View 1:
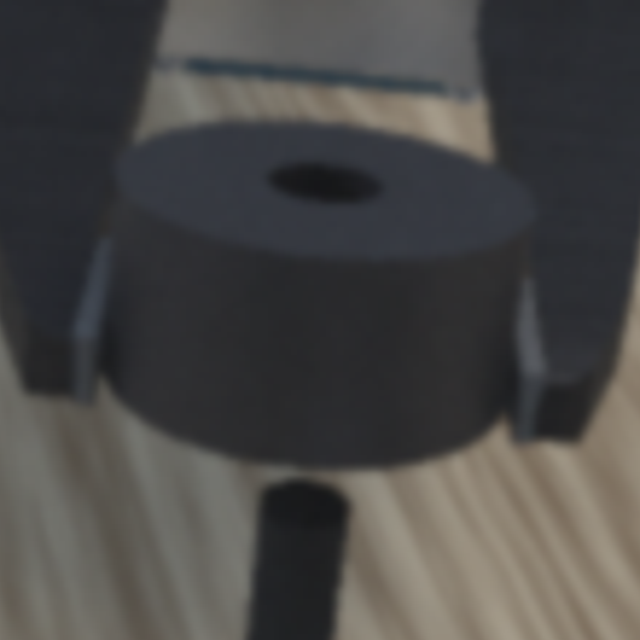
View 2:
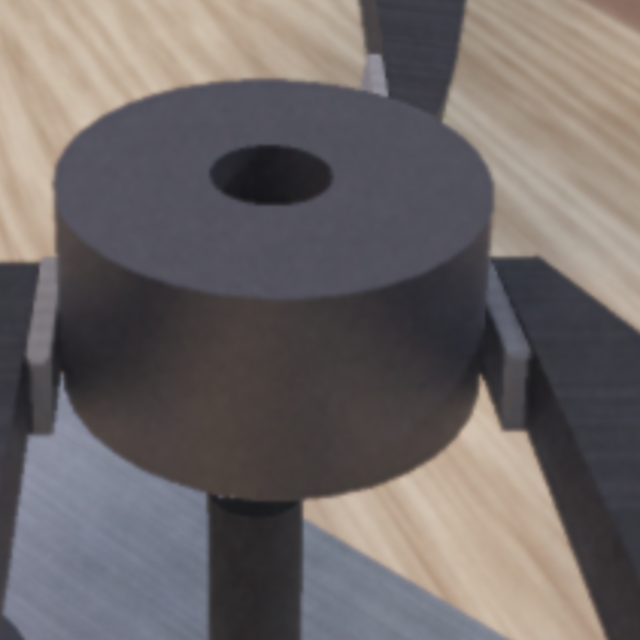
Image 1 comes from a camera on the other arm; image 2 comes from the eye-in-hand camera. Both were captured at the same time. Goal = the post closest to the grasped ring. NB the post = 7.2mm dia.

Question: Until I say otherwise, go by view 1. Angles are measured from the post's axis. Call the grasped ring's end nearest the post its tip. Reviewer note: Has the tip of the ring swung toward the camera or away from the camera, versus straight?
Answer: The tip has swung 6.0° toward the camera.
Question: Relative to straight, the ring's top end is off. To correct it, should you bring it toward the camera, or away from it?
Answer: toward
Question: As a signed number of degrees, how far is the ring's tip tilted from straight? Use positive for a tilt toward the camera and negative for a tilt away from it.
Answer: +6.0°
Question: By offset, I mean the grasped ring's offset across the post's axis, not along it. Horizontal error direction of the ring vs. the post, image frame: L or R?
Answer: L
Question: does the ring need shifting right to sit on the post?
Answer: yes
